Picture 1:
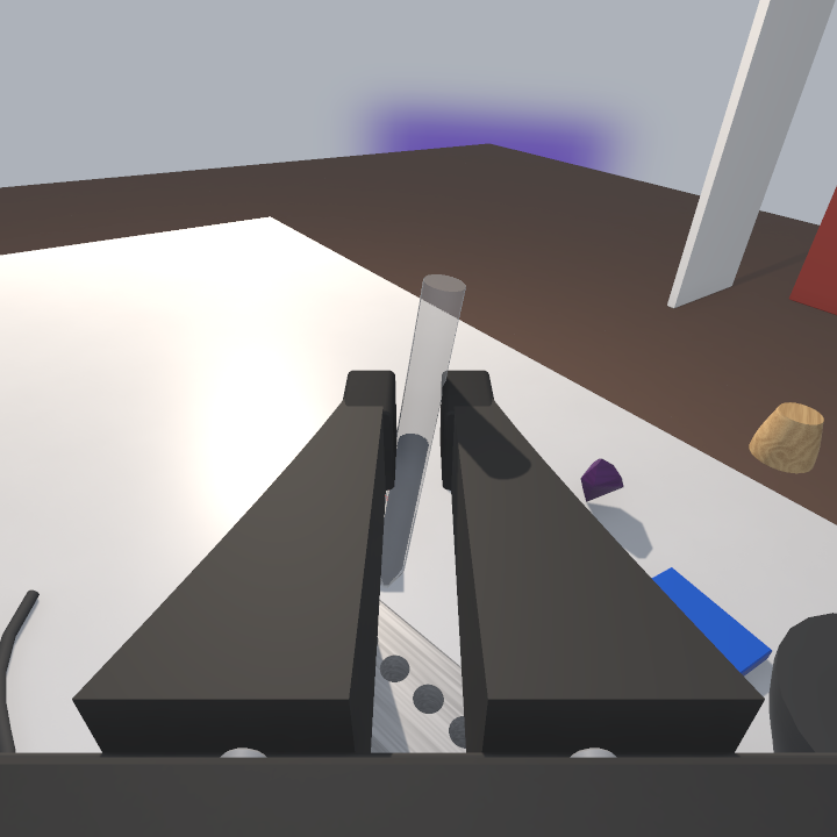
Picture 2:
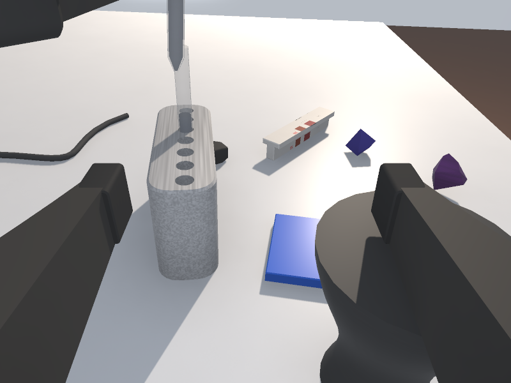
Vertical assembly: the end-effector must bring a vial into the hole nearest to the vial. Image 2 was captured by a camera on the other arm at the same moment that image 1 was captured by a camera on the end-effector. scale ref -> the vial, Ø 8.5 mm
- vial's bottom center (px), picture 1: [385, 584]
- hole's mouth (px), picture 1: [394, 668]
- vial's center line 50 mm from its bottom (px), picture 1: [413, 442]
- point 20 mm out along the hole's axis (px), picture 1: [396, 628]
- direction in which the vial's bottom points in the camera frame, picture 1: [-0.16, 0.82, 0.55]
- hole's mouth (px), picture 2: [185, 140]
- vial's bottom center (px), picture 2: [176, 71]
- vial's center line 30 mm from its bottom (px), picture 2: [175, 11]
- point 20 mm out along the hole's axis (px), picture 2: [183, 107]
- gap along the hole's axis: 39.5 mm
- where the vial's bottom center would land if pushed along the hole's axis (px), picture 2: [181, 138]
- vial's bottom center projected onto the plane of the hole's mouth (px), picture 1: [383, 668]
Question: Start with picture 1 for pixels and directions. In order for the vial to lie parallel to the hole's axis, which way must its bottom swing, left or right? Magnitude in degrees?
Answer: right, 6 deg
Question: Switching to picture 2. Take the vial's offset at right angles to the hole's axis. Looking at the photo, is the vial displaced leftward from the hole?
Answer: Yes
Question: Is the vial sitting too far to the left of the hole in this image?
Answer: Yes
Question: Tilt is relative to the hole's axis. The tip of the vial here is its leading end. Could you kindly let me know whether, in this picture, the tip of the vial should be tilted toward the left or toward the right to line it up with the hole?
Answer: The tip should be tilted toward the right.
